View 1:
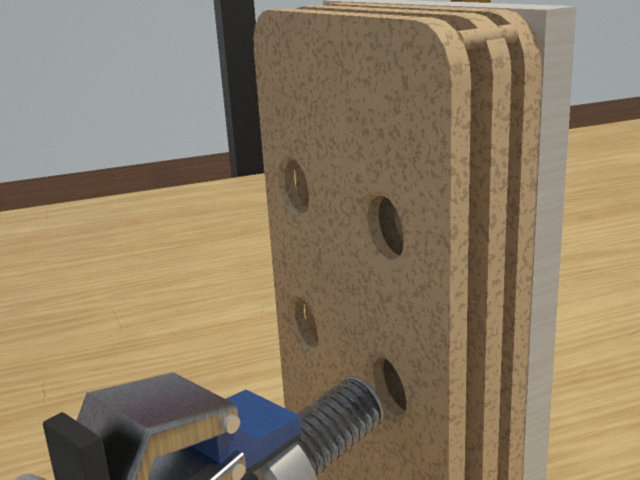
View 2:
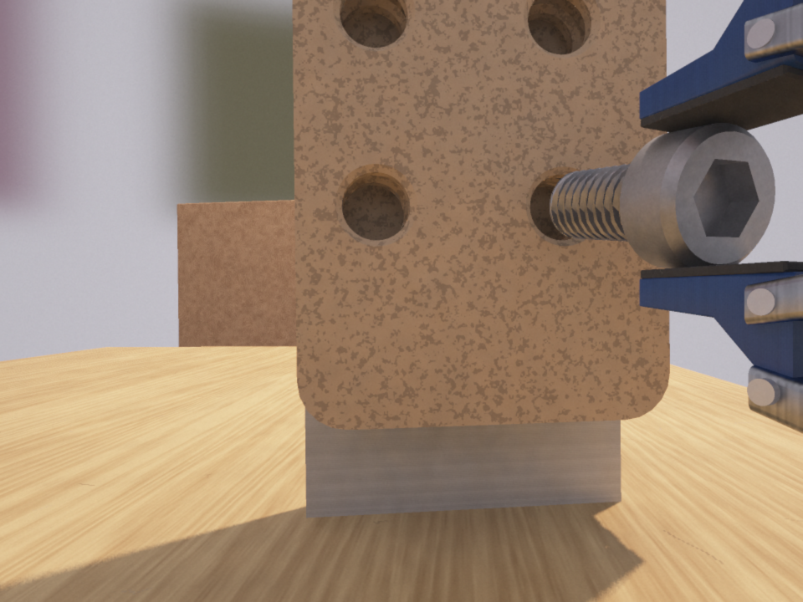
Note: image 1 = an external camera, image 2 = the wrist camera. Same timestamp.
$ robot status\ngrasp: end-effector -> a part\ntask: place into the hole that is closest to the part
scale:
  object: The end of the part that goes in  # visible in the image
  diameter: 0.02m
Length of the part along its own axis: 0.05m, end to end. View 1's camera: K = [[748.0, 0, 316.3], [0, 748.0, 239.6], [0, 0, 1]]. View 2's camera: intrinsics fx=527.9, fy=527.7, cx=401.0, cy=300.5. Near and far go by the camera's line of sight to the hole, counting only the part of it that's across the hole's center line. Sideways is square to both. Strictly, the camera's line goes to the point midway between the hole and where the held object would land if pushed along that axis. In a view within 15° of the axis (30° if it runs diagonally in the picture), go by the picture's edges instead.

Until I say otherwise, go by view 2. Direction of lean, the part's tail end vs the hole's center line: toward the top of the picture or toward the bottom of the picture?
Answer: Down

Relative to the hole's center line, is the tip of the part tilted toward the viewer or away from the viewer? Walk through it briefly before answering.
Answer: Tip at [576, 205]
30 mm back along its center line: [653, 202]
If it were straight, that would be at [630, 182]
The difference has a component of 16.8 px away from the viewer
At about 3.95 px/mm, that's 16.8 / 3.95 = 4.3 mm
Its tail end leans asin(4.3 / 30) = 8° that way, so its tip points toward the viewer
Answer: Toward
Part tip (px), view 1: [364, 399]
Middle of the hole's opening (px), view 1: [385, 388]
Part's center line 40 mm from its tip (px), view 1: [276, 468]
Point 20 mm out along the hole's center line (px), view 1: [335, 407]
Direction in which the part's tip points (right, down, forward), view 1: [0.72, -0.42, 0.56]
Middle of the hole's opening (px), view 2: [564, 206]
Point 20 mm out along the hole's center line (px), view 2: [594, 193]
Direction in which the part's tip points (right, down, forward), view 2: [-0.31, -0.14, 0.94]
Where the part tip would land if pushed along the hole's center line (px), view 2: [564, 210]
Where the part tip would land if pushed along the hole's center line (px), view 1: [385, 391]
